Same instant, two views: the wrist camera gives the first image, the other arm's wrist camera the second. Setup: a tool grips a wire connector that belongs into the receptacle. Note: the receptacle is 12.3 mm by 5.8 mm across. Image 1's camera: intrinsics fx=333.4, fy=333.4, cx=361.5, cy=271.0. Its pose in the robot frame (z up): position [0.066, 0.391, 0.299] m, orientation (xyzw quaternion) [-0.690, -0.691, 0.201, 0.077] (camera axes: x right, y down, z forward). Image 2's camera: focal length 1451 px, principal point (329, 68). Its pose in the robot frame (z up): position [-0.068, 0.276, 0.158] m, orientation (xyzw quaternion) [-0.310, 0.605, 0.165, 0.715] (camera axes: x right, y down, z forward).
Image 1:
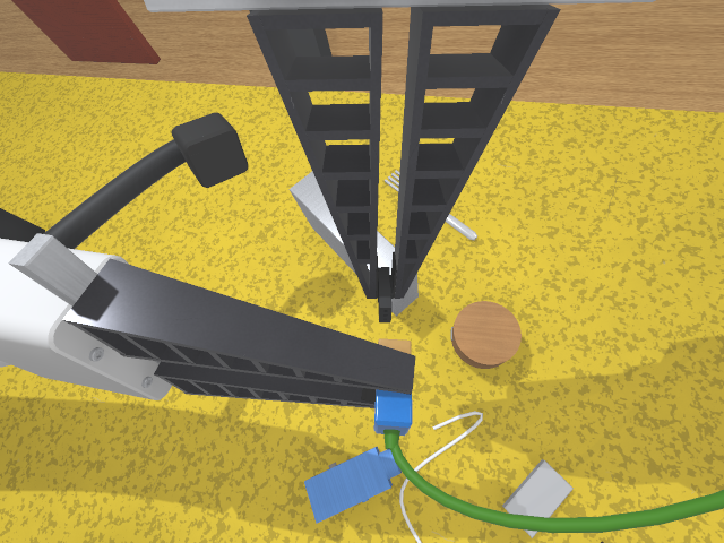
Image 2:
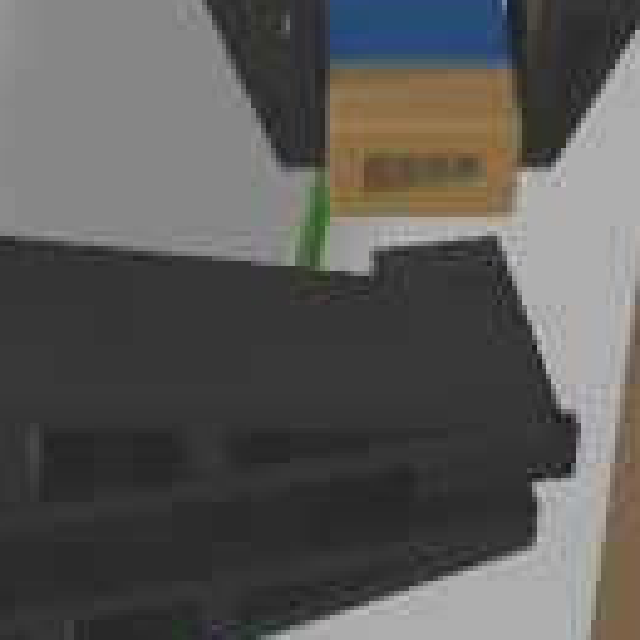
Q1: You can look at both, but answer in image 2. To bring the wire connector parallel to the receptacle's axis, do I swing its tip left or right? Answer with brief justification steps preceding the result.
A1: Tip at (433, 262)
20 mm back along its center line: (484, 429)
If it were straight, that would be at (446, 443)
The difference has a component of 38.8 px right
At about 12.17 px/mm, that's 38.8 / 12.17 = 3.2 mm
Its rear end leans asin(3.2 / 20) = 9° that way, so its tip points left
=> right

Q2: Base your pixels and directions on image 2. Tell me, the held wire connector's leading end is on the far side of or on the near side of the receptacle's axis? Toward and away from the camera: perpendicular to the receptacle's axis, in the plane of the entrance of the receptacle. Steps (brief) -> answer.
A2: Image 2: tip at (433, 262), receptacle at (423, 174)
Image 1: tip at (385, 315), receptacle at (393, 348)
Let g be the gap along the axis, d the offset away from image 2's camera, and s the offset to the right in image 2
s ≈ 0.4 mm
In image 2 it looks 8.2 mm out along the axis: 0.7 g + 0.71 d = 8.2
In image 1 it looks -3.8 mm across the axis (right is positive): 0.99 d - 0.14 s = -3.8
Solving: g = 15.6 mm, d = -3.8 mm
=> near side
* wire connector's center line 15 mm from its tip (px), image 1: (383, 289)
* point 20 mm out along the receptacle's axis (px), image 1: (394, 306)
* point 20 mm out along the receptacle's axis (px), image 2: (433, 326)
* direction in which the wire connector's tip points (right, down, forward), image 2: [-0.15, -0.58, 0.80]
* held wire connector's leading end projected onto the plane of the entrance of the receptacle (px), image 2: (425, 147)
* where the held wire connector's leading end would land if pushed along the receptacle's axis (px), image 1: (384, 348)
